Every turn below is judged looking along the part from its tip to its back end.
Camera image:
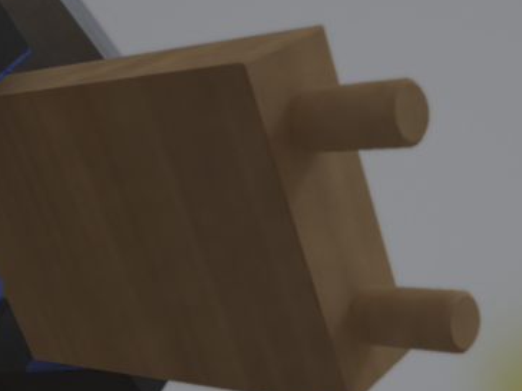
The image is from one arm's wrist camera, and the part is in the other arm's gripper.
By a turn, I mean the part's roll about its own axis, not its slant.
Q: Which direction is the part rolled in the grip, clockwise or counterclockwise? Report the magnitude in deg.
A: Clockwise, 14°
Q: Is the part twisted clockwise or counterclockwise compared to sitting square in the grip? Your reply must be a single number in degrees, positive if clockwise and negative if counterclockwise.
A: 14
